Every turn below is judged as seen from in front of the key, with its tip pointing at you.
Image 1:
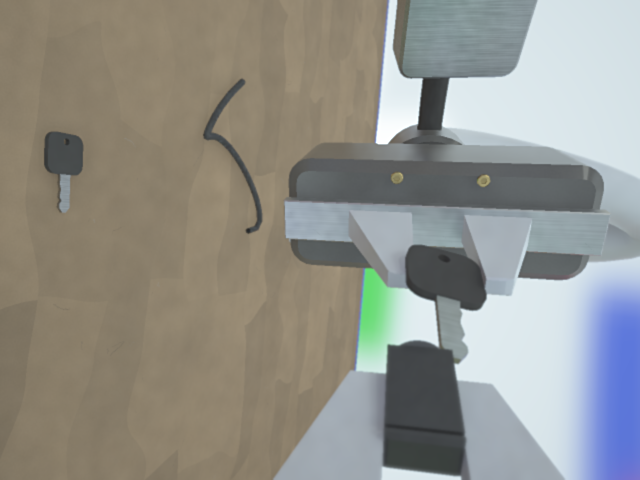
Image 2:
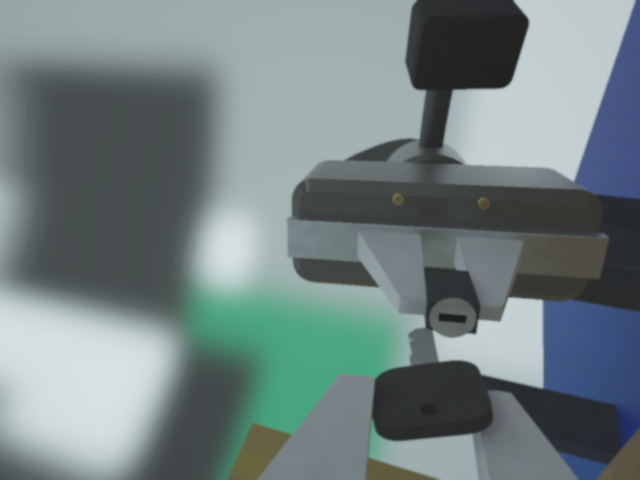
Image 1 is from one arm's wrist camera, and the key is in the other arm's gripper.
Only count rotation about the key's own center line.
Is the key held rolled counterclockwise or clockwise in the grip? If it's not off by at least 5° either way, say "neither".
clockwise
